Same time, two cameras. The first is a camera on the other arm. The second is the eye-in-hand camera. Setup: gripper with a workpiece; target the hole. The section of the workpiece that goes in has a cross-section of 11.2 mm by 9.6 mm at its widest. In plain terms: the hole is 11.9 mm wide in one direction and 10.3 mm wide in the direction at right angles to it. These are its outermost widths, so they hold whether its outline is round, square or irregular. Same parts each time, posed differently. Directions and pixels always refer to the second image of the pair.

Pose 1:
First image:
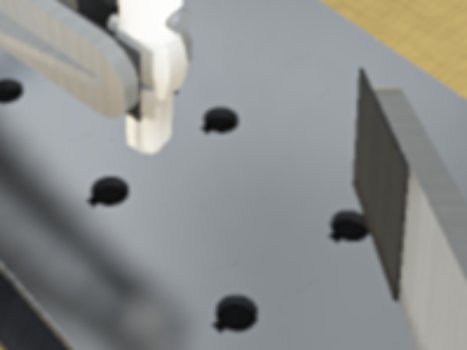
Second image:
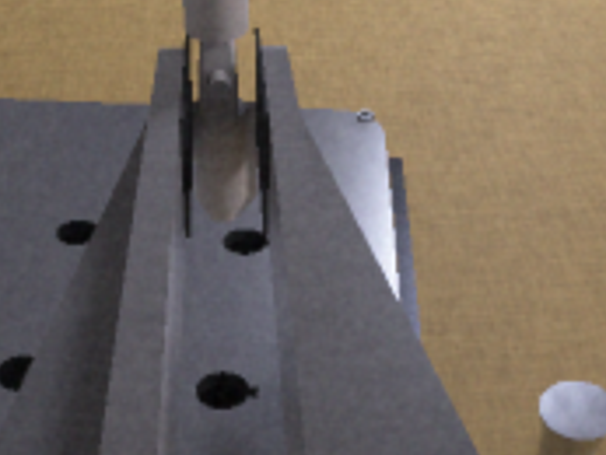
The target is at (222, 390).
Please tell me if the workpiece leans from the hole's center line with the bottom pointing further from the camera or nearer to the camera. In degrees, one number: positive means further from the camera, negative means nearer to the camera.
0
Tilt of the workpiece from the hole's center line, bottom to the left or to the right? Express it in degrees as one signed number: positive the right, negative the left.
0
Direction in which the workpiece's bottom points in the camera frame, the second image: [0.03, 0.92, 0.39]
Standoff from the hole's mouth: 29.9 mm

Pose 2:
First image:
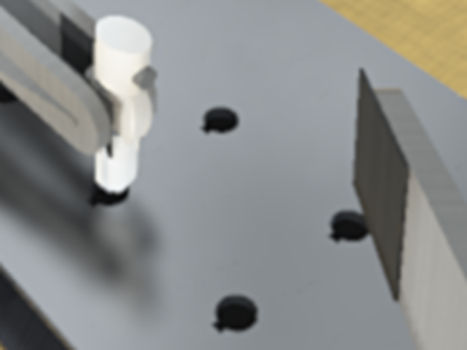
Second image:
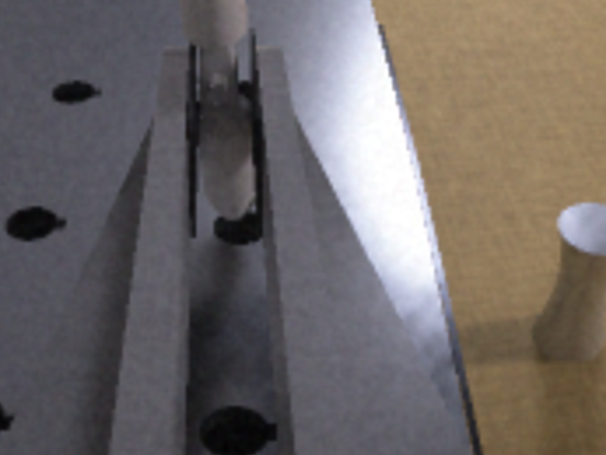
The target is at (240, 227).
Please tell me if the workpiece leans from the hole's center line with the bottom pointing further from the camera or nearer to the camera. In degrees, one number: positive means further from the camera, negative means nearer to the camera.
-1
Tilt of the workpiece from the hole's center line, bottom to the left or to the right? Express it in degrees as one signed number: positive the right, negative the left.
3
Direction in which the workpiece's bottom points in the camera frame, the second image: [0.08, 0.90, 0.43]
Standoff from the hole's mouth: 2.5 mm
